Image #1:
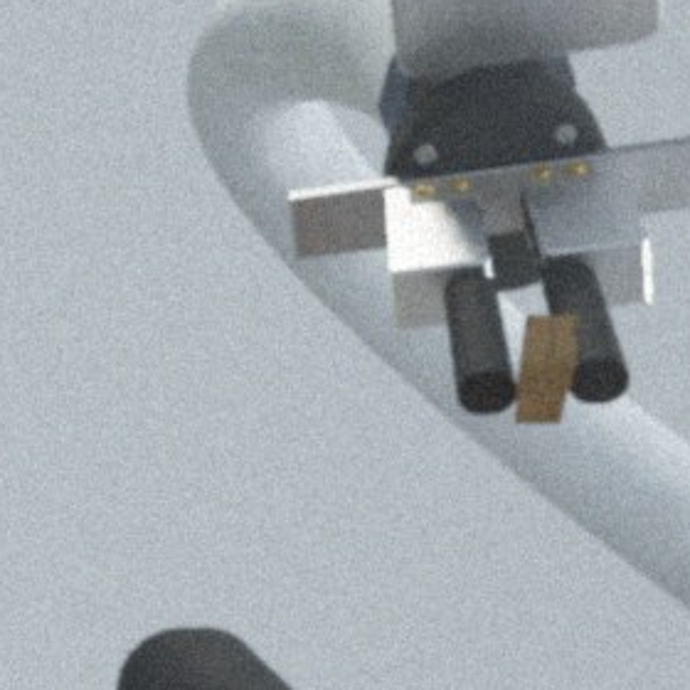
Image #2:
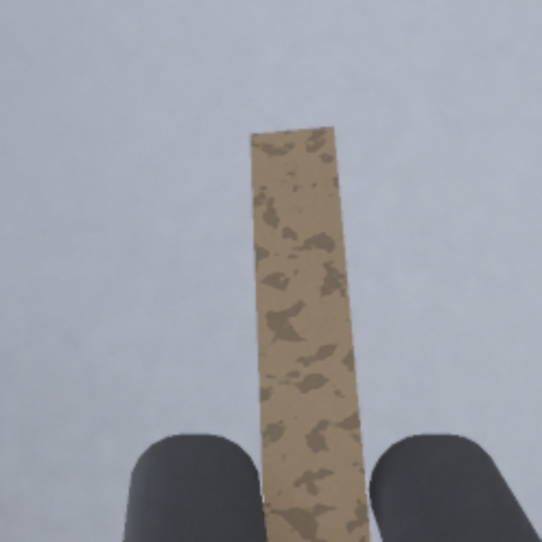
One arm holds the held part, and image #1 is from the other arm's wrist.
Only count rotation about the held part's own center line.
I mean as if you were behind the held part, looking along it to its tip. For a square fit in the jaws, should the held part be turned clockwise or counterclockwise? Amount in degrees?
clockwise, 7°

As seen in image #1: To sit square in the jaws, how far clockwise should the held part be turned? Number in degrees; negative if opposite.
-7
